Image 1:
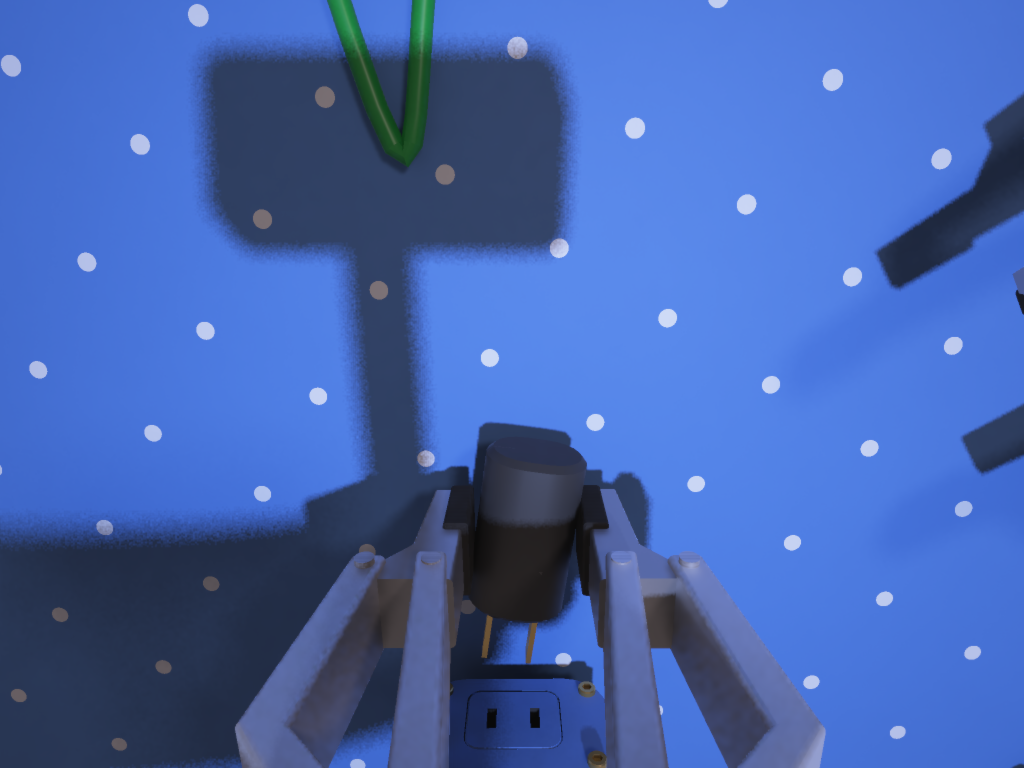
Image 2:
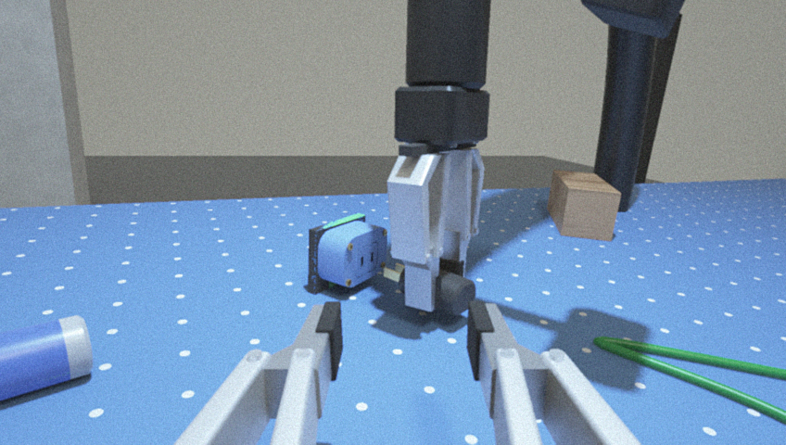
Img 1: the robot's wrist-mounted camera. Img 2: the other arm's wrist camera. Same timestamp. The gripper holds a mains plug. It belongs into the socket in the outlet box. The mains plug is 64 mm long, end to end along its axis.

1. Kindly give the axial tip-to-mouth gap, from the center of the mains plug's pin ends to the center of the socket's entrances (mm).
19.0 mm
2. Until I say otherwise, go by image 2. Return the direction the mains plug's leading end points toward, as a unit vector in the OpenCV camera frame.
[-0.76, -0.23, 0.61]
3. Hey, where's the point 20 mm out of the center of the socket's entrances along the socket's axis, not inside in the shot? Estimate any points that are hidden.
x=390, y=266
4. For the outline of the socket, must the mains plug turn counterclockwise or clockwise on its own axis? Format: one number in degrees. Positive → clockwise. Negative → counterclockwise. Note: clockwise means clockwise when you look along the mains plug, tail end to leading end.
-1
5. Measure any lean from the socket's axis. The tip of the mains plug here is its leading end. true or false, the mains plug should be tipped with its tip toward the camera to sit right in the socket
true
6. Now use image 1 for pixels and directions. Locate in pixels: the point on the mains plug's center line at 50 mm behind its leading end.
x=530, y=498
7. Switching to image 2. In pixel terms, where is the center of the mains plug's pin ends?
x=390, y=269
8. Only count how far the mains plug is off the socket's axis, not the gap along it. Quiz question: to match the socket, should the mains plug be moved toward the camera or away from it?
Toward it
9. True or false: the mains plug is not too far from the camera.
False
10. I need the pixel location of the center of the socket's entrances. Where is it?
x=367, y=259
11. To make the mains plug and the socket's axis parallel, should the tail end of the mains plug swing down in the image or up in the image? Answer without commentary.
Up
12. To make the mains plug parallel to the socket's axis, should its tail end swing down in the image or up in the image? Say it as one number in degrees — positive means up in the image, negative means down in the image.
3
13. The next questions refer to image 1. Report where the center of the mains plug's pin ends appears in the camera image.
x=506, y=654
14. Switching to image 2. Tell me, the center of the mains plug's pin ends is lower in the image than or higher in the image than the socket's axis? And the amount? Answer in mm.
Lower, 2.4 mm
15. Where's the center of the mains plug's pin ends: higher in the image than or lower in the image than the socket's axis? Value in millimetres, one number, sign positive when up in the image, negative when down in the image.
-2.4
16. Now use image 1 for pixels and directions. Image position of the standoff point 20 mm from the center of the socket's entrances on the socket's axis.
x=512, y=659
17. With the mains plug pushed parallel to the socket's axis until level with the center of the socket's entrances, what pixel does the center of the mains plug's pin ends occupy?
x=507, y=709
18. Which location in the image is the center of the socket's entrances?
x=513, y=718
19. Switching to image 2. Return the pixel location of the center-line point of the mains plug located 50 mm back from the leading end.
x=448, y=291
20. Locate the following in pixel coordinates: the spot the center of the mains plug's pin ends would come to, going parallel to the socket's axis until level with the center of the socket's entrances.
x=368, y=263
